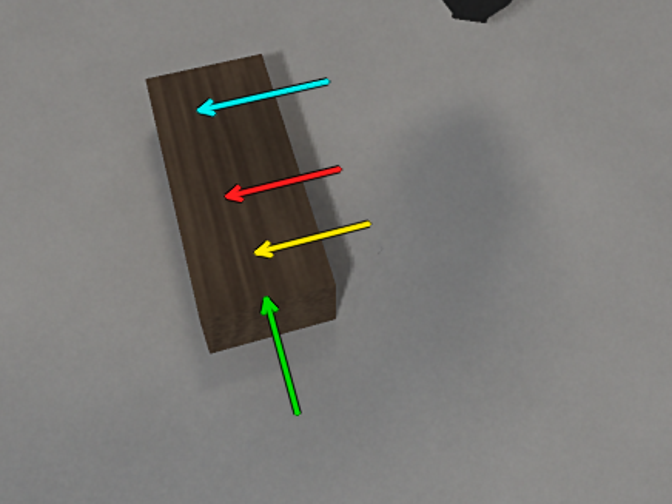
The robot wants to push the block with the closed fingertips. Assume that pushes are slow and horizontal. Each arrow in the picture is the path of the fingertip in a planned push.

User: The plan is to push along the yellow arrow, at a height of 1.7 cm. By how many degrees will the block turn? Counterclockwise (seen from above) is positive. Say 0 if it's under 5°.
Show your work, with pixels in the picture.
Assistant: The push goes from (368, 223) to (257, 252).
In the picture, it goes mostly left.
The center of mass is at (237, 194).
The push's line passes below the center of mass.
Pushing left, below the center of mass, turns it clockwise.
Answer: -31
